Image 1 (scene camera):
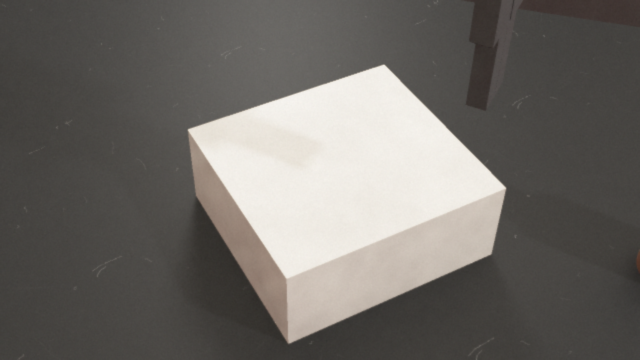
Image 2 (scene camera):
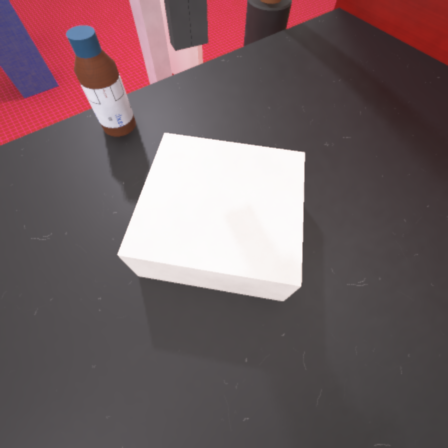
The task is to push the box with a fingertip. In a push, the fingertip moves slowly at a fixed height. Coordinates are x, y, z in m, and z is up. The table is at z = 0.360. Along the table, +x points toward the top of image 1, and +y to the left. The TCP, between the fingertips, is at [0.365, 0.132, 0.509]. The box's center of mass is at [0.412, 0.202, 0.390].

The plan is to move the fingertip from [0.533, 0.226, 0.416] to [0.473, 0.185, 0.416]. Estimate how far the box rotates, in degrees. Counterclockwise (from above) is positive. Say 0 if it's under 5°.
-12
